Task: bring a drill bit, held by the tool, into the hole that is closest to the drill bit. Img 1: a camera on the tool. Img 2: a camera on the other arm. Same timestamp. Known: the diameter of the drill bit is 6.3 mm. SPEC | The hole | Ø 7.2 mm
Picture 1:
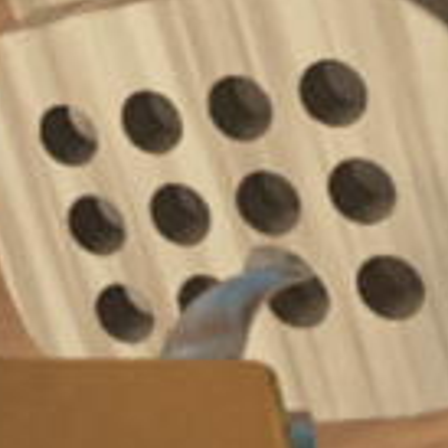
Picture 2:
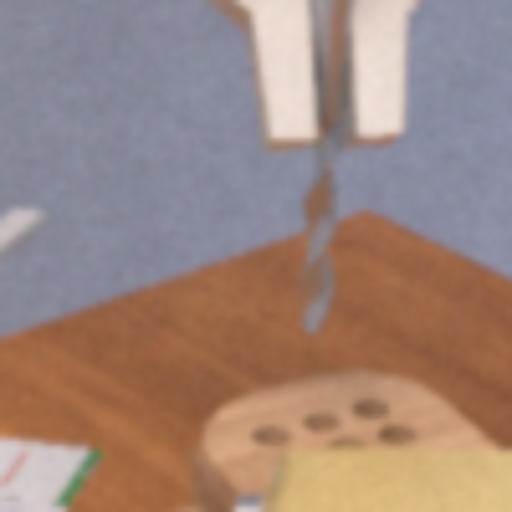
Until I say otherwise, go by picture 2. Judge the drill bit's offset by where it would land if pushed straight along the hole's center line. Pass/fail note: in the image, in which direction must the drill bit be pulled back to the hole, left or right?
Right
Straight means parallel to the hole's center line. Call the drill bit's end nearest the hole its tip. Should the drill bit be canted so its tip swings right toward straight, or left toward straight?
Right
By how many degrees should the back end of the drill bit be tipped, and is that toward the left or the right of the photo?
4°, toward the left.
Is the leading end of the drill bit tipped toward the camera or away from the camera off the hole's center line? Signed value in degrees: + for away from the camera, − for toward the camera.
3
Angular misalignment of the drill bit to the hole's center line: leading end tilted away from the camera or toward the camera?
away
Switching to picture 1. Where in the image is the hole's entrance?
[361, 191]
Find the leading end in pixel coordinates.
[281, 262]
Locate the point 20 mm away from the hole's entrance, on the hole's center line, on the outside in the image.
[287, 275]
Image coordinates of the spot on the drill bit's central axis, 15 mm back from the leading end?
[205, 343]
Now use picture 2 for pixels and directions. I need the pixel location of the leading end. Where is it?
[312, 324]
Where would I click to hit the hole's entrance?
[321, 422]
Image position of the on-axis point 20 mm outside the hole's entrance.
[321, 327]
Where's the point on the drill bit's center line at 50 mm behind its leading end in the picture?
[331, 65]
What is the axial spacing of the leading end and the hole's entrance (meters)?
0.0208 m
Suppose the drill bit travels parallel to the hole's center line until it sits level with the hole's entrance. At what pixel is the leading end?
[313, 423]
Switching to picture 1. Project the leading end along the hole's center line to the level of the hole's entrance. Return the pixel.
[359, 175]
